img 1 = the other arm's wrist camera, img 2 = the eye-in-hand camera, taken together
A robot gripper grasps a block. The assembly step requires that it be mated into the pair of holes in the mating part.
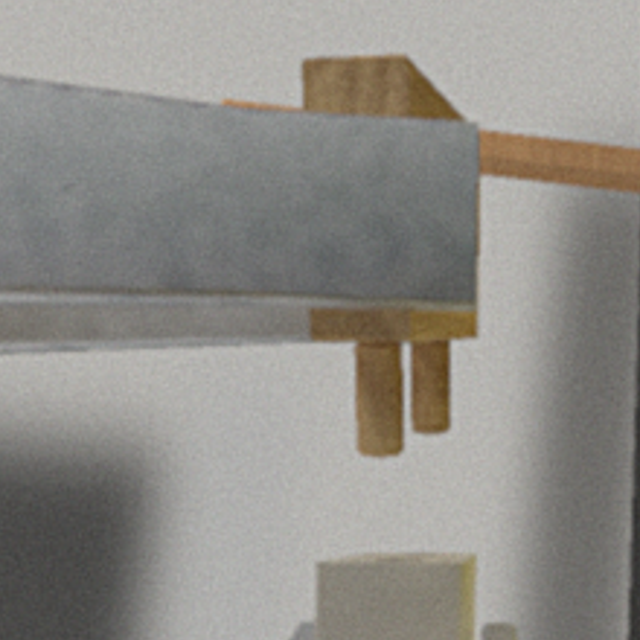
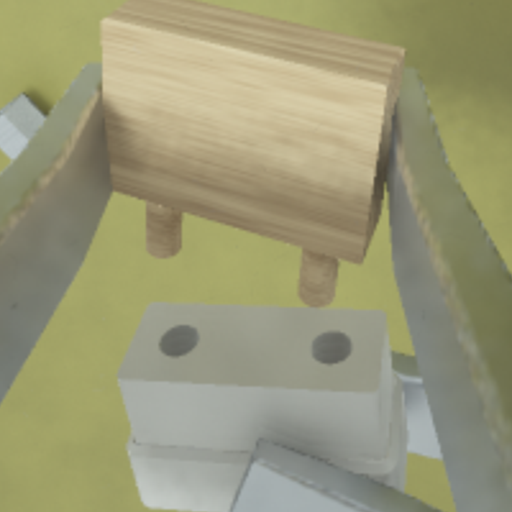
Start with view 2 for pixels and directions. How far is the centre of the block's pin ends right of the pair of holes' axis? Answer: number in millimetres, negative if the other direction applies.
-0.4
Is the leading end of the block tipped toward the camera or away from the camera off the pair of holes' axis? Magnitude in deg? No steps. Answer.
4 degrees away
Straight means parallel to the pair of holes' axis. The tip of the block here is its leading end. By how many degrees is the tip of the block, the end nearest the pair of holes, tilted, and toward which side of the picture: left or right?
11° to the left
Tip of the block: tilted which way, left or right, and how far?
11° to the left
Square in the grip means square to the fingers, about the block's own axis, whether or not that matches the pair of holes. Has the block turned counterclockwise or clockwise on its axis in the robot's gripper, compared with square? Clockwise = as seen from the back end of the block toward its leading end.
clockwise
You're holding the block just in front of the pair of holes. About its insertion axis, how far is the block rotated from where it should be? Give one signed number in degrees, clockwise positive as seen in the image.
+9°
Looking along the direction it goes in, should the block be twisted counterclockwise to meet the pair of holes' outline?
Yes.
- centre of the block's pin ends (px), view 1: (408, 442)
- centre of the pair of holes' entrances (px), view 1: (408, 557)
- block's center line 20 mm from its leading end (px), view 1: (406, 283)
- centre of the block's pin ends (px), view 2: (237, 272)
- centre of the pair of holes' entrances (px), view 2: (253, 343)
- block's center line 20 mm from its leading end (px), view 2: (244, 165)
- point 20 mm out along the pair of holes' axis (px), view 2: (234, 244)
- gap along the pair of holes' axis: 14.8 mm
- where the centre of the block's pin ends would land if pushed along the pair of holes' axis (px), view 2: (251, 344)
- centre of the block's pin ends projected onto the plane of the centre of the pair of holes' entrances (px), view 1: (407, 556)
